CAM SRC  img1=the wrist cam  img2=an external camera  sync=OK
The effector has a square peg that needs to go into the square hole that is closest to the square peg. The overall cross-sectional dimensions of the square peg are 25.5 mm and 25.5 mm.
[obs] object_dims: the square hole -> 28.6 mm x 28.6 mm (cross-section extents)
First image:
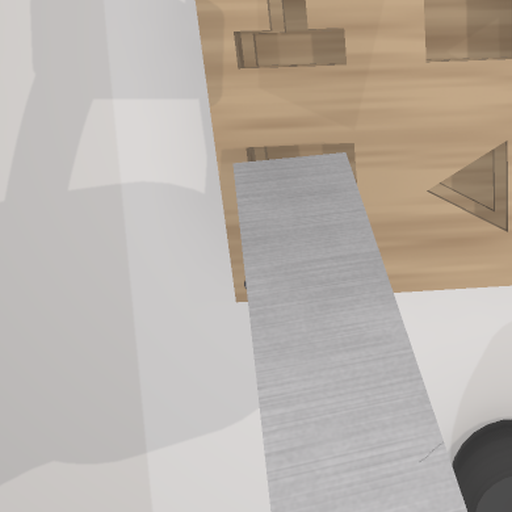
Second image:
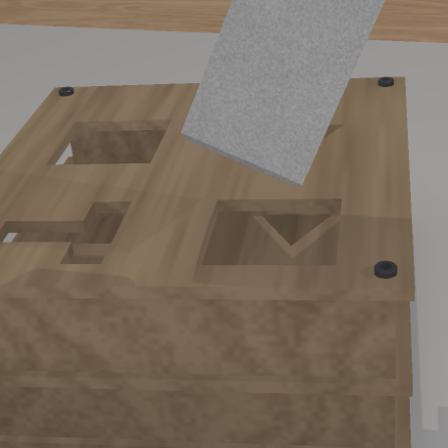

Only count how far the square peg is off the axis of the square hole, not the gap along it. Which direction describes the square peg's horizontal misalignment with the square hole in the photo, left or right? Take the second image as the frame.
Left
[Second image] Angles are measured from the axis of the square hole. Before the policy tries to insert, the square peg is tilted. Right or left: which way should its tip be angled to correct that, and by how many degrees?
Right, 27 degrees
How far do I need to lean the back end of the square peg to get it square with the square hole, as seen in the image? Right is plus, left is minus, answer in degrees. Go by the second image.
-27°
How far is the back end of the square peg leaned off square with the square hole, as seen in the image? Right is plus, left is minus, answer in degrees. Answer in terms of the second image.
27°
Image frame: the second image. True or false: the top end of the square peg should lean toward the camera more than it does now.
True
